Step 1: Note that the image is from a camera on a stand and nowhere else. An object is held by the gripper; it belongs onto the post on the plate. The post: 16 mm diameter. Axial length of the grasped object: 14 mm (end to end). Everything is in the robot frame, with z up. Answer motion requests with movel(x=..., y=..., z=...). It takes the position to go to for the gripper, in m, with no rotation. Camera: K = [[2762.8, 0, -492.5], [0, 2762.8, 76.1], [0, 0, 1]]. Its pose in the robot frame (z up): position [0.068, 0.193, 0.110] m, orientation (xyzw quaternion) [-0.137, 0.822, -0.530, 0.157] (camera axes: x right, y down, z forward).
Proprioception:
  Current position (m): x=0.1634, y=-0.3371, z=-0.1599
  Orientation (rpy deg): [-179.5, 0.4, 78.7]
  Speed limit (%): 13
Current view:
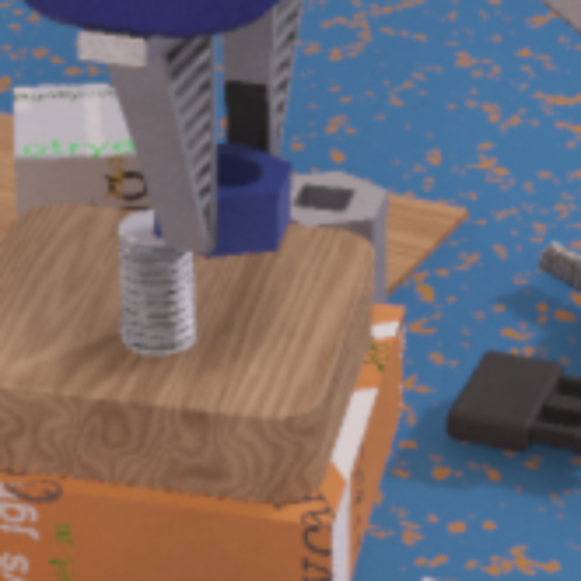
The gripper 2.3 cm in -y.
movel(x=0.1634, y=-0.3601, z=-0.1599)
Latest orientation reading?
[-179.5, 0.4, 78.7]
